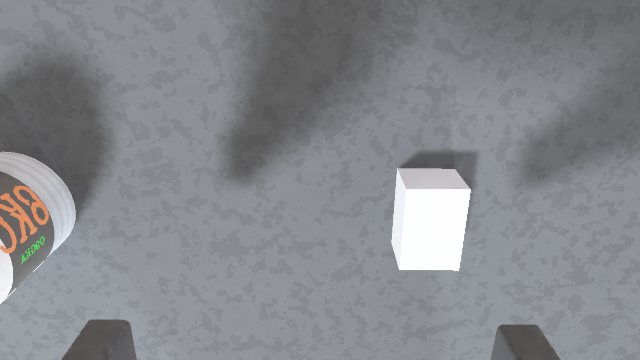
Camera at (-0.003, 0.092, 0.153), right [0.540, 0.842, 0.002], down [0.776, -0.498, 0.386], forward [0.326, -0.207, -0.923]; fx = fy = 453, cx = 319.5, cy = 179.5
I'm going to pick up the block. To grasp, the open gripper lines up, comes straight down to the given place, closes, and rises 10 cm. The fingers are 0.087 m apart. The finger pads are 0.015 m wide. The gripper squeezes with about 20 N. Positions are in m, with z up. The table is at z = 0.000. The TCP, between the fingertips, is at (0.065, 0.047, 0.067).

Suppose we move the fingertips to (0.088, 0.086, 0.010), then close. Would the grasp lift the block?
Yes
